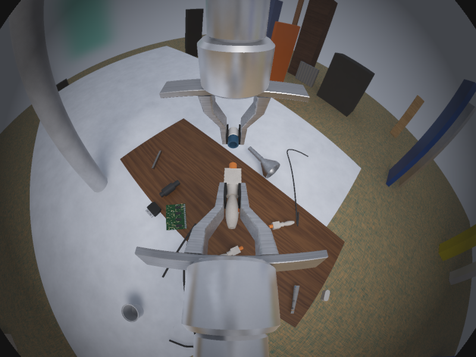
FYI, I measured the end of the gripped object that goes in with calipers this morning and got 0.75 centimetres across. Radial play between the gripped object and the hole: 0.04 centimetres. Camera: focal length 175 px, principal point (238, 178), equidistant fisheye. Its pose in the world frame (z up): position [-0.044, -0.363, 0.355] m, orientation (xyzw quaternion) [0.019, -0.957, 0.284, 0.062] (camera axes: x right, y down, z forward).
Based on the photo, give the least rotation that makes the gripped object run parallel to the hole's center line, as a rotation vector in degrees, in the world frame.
[0, 0, 0]
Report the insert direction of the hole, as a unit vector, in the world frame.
[0.00, -1.00, -0.01]
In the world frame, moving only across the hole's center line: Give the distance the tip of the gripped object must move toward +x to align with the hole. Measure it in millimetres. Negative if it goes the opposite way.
0.3
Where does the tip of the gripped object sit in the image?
(232, 164)
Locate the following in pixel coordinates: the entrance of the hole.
(233, 144)
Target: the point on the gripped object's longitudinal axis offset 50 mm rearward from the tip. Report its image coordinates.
(232, 213)
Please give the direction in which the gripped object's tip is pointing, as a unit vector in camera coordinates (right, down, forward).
[0.00, -0.83, 0.55]
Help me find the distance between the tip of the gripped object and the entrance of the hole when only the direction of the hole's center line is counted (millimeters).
26.7 mm
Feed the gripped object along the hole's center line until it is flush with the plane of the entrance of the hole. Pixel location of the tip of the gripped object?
(233, 144)
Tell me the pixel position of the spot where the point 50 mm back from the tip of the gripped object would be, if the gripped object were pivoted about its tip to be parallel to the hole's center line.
(232, 213)
